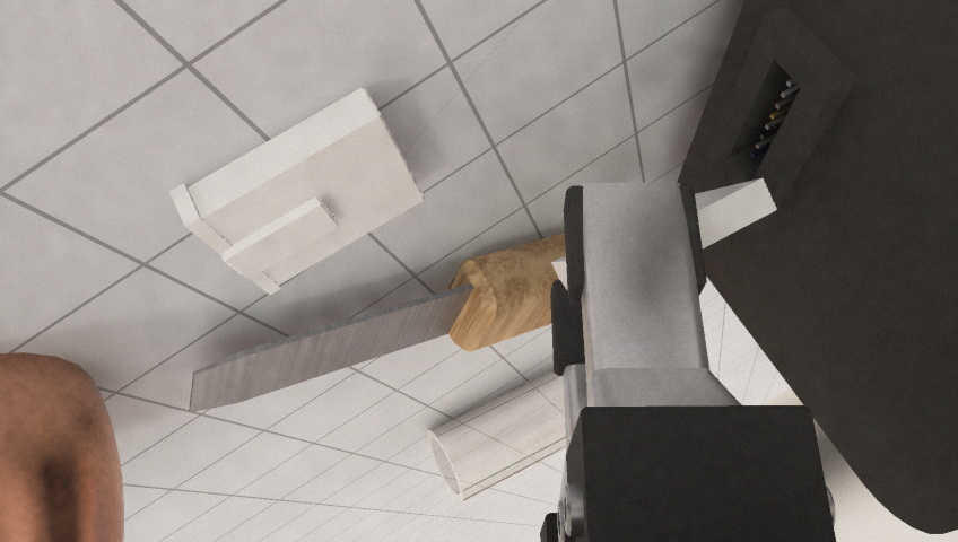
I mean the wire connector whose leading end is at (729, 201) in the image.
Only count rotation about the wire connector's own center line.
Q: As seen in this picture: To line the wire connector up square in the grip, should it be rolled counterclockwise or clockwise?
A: Counterclockwise
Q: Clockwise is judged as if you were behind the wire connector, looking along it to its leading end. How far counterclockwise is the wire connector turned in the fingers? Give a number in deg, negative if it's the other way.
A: -28
